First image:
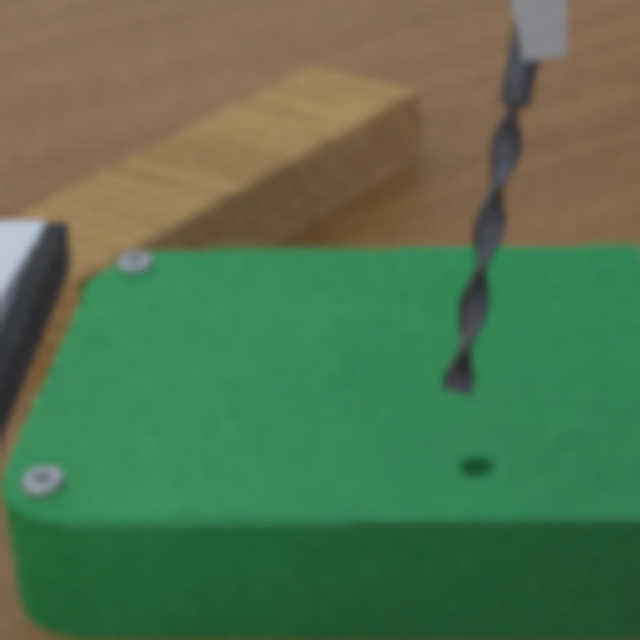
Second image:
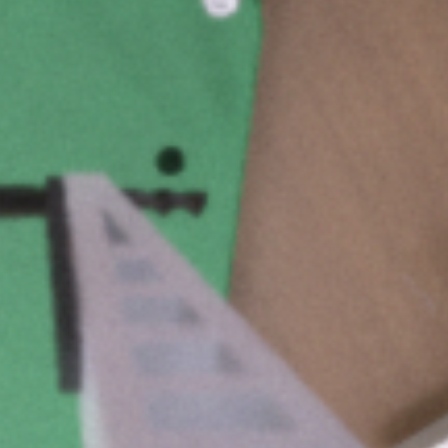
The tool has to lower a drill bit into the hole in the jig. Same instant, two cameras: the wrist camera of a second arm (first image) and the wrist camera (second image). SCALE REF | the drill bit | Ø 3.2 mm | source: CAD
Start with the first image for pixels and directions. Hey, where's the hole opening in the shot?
[476, 466]
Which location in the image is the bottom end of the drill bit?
[456, 392]
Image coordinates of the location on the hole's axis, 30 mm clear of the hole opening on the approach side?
[464, 206]
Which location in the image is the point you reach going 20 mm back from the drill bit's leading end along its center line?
[496, 194]
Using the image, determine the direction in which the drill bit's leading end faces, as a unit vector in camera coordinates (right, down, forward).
[-0.20, 0.98, -0.03]
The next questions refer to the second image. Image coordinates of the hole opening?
[170, 161]
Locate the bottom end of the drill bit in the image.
[200, 203]
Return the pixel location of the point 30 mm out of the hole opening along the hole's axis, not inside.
[161, 238]
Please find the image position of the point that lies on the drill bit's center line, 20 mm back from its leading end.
[115, 202]
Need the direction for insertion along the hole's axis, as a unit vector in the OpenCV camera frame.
[0.11, -0.26, 0.96]
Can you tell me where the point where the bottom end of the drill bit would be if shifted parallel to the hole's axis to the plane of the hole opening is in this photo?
[201, 176]
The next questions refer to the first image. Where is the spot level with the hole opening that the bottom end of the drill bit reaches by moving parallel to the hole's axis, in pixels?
[461, 488]
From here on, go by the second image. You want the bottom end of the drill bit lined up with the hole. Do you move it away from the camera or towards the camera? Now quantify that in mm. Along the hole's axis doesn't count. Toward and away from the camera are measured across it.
1.5 mm towards
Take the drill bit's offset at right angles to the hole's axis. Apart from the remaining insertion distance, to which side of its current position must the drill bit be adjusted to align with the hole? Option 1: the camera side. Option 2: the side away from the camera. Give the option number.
1
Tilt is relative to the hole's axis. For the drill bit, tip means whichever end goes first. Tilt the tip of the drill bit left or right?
Left
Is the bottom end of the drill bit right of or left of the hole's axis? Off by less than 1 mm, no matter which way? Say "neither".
right
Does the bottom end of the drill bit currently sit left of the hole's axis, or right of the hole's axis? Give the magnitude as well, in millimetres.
4.0 mm right
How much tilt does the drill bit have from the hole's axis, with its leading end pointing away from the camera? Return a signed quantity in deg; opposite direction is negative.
+15
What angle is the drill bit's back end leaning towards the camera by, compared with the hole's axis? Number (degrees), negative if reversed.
+15
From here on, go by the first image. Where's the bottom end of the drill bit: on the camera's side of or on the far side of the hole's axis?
camera's side
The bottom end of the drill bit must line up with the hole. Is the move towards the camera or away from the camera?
away
